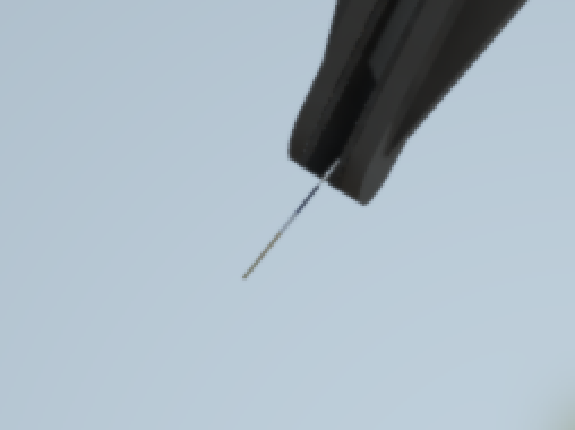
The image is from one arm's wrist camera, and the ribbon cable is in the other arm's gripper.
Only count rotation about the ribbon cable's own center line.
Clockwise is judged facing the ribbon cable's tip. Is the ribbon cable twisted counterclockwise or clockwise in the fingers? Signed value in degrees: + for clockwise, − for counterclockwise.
18
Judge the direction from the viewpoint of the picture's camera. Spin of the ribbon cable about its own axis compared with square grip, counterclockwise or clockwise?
clockwise
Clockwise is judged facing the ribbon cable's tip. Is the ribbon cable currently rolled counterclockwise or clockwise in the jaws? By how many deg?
clockwise, 18 deg
